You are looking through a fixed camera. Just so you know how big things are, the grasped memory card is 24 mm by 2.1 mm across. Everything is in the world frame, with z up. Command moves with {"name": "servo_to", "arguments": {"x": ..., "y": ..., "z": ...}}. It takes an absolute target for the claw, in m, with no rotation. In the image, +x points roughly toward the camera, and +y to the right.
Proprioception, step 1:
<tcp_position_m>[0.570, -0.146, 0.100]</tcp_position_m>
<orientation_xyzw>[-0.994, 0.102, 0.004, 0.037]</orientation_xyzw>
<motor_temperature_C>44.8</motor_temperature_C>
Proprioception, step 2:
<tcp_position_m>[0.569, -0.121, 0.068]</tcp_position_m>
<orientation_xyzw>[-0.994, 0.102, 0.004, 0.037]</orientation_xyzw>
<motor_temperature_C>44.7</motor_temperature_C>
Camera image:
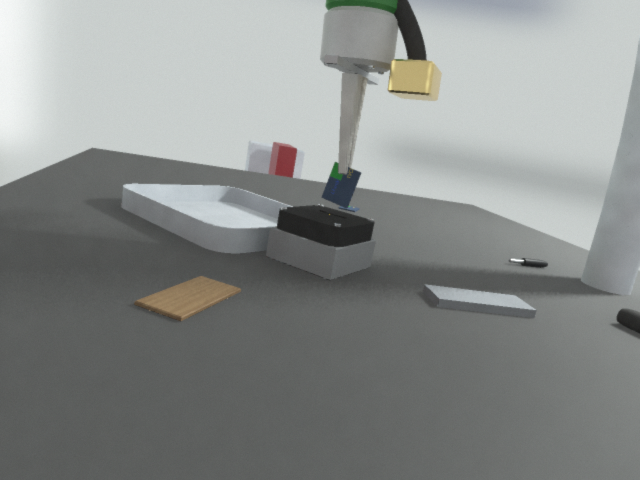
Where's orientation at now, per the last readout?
[-0.994, 0.102, 0.004, 0.037]
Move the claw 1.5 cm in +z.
{"name": "servo_to", "arguments": {"x": 0.569, "y": -0.121, "z": 0.083}}
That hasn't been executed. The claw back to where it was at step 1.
{"name": "servo_to", "arguments": {"x": 0.570, "y": -0.146, "z": 0.100}}
